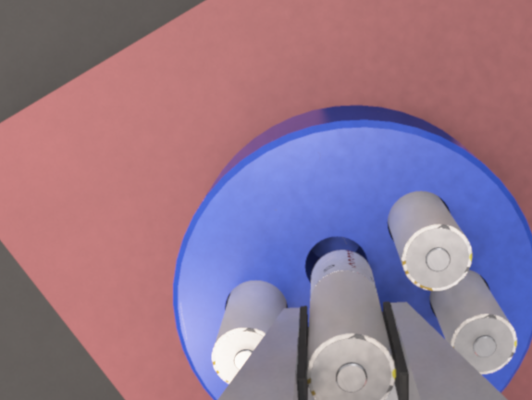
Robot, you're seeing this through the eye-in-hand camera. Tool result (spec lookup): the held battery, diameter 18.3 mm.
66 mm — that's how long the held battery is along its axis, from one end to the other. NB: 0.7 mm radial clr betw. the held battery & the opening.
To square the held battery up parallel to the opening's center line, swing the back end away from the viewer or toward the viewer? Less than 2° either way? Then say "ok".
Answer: Away

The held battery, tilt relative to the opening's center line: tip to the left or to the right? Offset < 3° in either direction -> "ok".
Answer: ok

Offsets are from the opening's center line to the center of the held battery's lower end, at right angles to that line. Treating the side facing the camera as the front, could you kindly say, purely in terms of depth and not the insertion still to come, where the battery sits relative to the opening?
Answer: Behind it
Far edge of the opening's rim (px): x=339, y=295
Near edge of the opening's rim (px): x=334, y=236
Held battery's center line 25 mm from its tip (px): x=344, y=308
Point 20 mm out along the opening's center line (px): x=338, y=291
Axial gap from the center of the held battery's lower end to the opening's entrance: 9.4 mm
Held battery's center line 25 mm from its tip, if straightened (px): x=345, y=314
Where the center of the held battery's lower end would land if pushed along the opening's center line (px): x=341, y=268
